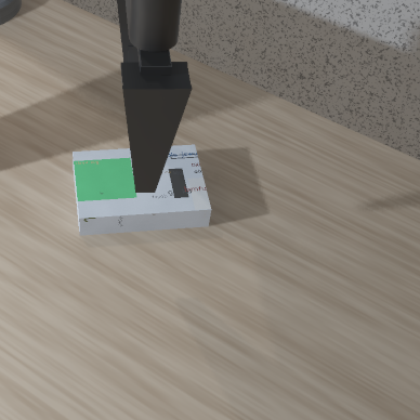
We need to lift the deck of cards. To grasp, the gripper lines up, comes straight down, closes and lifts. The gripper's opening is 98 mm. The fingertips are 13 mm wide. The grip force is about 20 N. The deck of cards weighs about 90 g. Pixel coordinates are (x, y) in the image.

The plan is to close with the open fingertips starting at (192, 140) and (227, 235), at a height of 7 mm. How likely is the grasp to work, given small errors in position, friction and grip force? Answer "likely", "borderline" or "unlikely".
unlikely
